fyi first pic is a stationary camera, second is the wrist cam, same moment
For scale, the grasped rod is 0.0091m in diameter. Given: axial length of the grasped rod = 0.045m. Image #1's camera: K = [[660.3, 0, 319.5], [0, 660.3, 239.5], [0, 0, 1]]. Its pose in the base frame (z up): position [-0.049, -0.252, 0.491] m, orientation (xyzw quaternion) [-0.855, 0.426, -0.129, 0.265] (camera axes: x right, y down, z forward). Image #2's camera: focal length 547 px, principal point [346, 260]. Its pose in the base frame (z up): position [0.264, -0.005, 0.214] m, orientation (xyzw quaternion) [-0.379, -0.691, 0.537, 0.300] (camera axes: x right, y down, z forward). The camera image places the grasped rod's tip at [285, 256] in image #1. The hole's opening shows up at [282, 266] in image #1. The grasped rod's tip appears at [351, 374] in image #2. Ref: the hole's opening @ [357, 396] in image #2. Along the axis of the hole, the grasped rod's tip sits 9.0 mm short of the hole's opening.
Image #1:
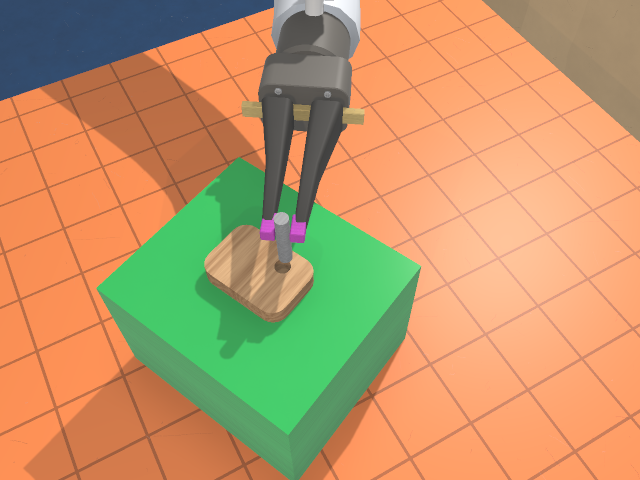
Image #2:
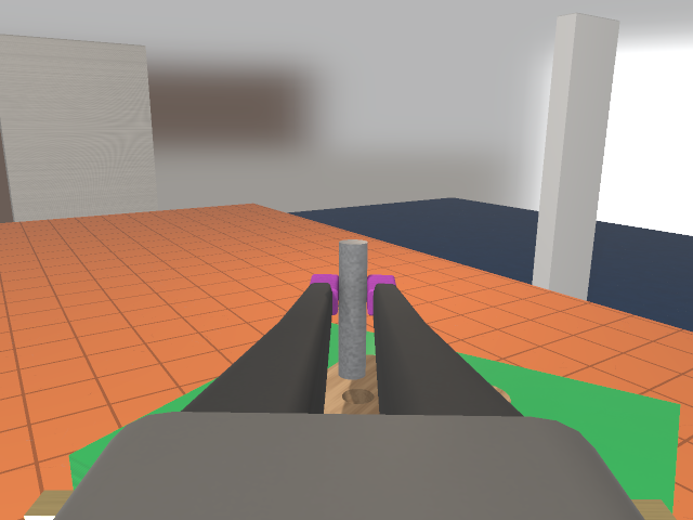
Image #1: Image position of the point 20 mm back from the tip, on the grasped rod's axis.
[283, 240]

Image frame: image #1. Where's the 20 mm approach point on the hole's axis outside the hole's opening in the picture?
[280, 249]

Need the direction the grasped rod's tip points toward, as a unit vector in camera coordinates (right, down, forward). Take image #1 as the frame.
[0.01, 0.53, 0.85]

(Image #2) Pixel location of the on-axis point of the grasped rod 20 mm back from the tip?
[352, 316]

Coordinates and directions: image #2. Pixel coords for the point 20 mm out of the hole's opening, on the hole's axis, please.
[358, 341]

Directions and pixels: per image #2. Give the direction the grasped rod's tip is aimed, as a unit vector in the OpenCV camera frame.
[-0.01, 0.98, 0.20]

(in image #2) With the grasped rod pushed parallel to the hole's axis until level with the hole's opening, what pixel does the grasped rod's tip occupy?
[351, 398]

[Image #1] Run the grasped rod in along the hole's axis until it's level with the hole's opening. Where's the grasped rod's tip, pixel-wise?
[286, 264]

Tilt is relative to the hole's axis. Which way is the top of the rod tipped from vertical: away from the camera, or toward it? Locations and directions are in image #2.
away

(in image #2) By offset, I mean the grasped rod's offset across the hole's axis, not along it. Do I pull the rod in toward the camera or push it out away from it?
Push it out away from the camera, 1.8 mm.

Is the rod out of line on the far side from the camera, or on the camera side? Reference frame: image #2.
On the camera side, 1.8 mm.
